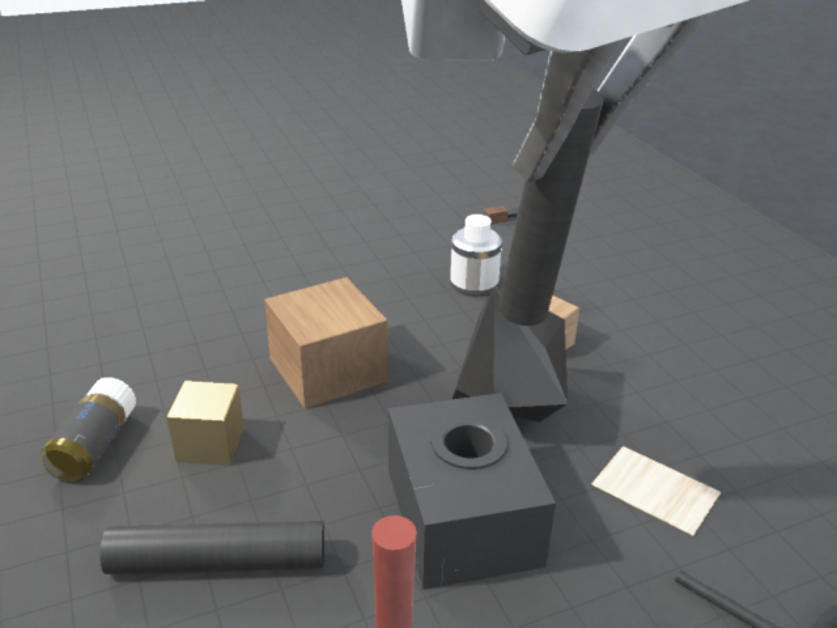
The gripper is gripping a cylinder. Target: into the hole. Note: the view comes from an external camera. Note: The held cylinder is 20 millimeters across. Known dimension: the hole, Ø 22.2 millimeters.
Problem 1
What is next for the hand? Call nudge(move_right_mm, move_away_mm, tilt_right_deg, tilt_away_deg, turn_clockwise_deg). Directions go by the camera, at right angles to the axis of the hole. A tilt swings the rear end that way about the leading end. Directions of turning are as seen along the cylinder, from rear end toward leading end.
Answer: nudge(-18.1, 0.1, -6, 6, 0)
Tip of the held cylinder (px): (523, 309)
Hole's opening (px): (469, 440)
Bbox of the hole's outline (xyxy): [444, 424, 493, 457]
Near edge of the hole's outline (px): (467, 456)
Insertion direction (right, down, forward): [-0.02, 0.83, 0.55]
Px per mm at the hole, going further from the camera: 1.5
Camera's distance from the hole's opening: 38.4 cm
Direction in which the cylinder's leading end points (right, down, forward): [-0.10, 0.76, 0.64]
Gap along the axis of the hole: 72.4 mm
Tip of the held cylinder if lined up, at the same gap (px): (478, 305)
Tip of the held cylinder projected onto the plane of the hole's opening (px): (509, 444)
